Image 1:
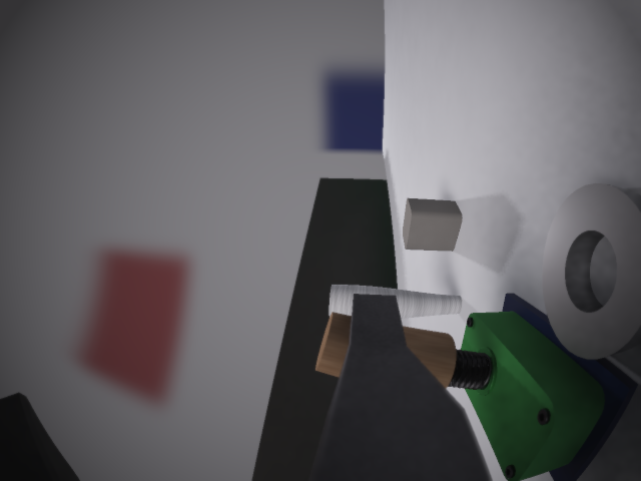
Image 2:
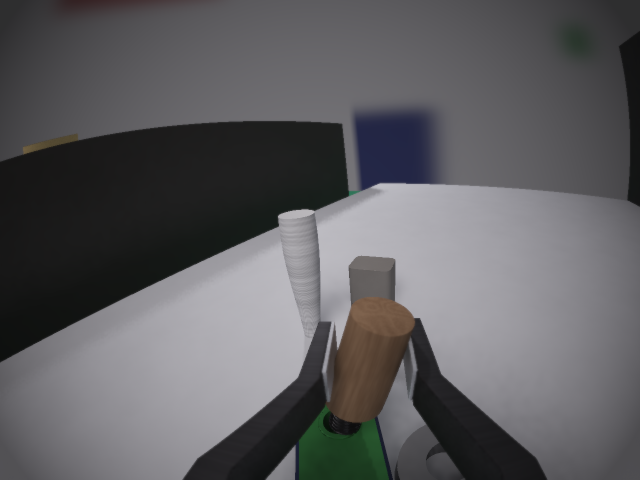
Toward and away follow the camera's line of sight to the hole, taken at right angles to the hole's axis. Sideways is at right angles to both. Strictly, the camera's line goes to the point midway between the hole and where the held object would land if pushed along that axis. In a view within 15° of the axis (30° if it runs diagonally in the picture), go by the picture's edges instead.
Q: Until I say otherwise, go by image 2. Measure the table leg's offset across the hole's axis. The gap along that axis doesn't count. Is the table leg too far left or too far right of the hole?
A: right
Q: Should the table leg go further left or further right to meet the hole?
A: left
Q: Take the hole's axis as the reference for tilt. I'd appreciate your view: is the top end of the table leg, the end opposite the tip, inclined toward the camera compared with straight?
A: Yes
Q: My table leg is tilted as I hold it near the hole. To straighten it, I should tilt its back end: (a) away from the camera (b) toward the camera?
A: a
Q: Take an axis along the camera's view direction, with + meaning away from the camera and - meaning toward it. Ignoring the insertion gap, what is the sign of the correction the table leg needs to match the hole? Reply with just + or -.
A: +
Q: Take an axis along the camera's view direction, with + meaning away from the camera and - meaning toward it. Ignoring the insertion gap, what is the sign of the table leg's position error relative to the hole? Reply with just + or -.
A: -
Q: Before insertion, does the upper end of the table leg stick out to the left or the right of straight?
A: right
